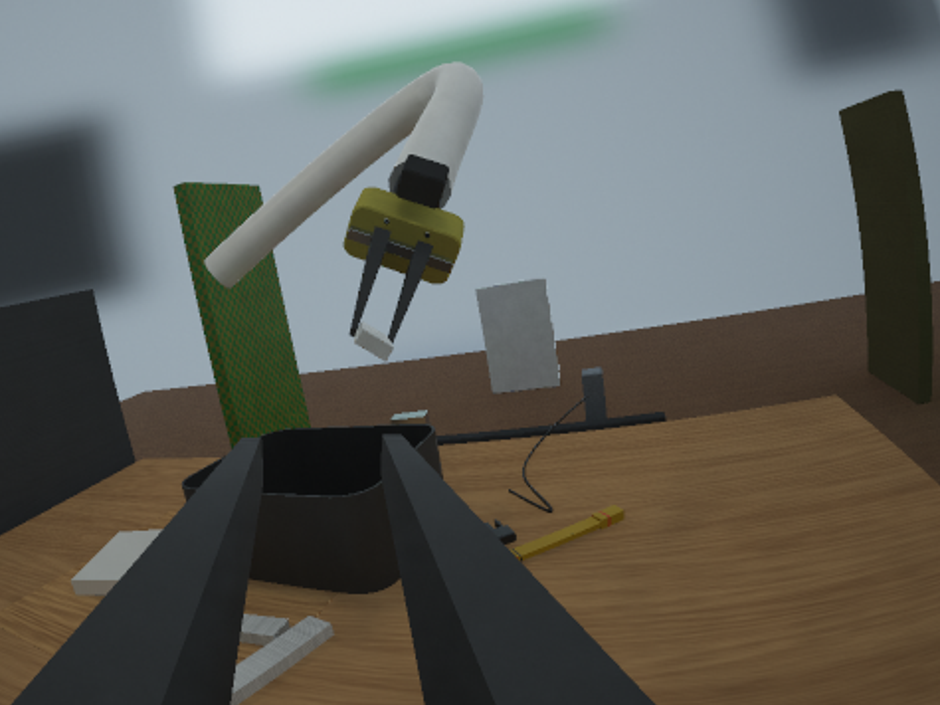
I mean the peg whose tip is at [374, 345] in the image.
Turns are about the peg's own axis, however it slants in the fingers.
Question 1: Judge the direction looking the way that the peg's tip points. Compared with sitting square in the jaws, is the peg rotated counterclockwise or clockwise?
counterclockwise
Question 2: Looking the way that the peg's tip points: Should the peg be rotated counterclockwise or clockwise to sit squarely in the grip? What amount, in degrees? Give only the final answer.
12° clockwise
